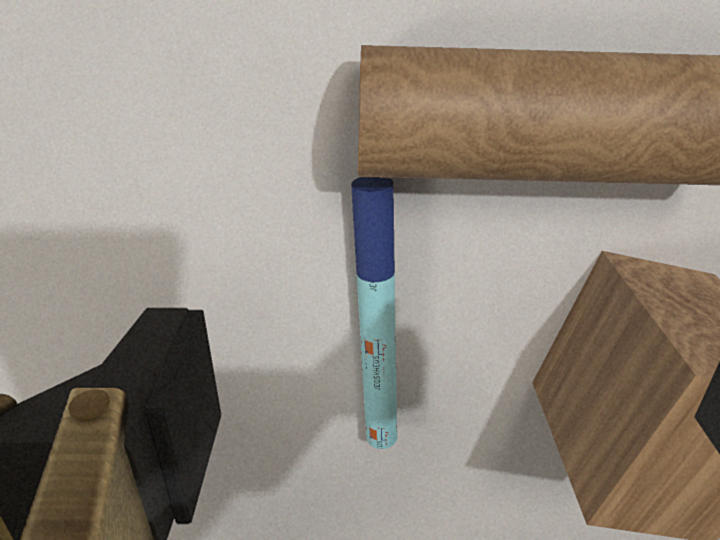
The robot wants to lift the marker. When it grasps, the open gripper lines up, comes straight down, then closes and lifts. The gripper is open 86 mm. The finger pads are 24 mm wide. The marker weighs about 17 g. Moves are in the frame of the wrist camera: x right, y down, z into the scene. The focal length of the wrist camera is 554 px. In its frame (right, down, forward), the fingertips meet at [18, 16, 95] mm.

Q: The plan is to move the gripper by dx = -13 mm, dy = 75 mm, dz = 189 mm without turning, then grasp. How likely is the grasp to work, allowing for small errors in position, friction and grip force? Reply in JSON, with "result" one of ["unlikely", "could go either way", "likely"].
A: {"result": "could go either way"}
